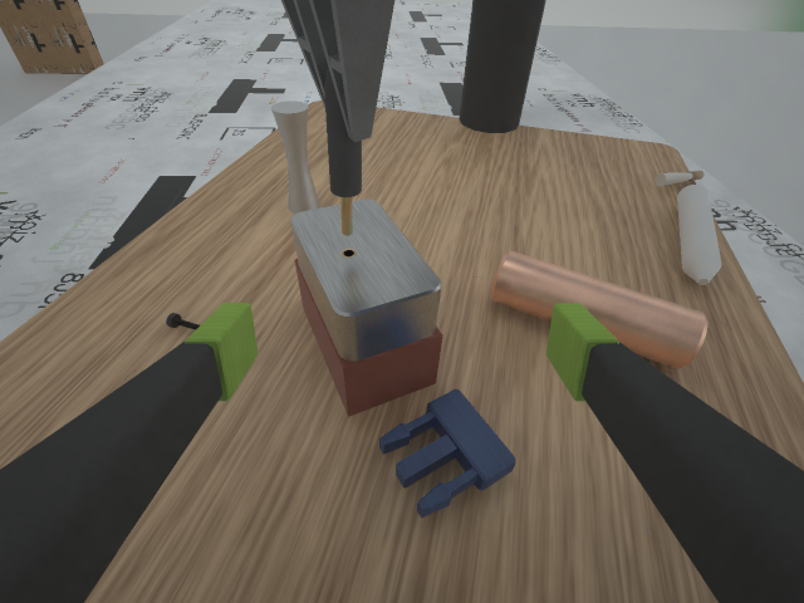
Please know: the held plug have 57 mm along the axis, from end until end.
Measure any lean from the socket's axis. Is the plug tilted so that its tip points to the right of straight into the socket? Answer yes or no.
no
